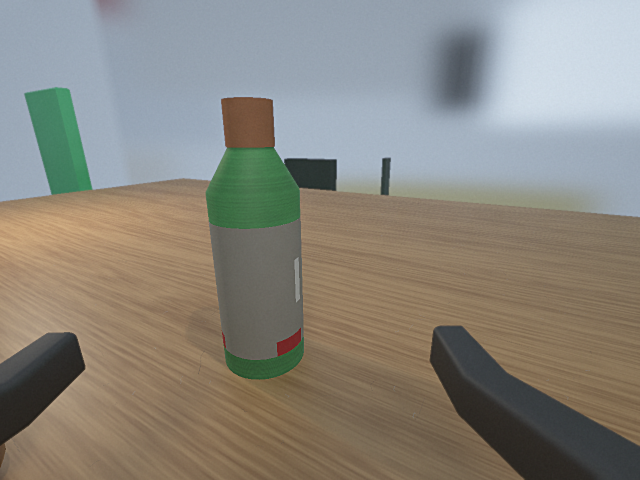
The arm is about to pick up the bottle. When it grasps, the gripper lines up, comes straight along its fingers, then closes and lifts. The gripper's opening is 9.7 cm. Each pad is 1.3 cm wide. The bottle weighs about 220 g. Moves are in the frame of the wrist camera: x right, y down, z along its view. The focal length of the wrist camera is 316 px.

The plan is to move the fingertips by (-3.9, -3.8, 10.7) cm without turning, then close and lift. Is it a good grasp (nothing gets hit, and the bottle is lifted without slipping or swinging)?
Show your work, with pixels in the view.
Open fingertips: (149, 227) and (308, 225)
Their height above the table: 9.2 cm
Way in: clear.
The fingers overlap it by 2.7 cm from their tips.
Width at the pads: 5.5 cm
Once gripped, the pads press on it about 10° from head-on.
Weight: about 220 g
Center of mass: (258, 261)
The pads can hold that.
Answer: Yes.
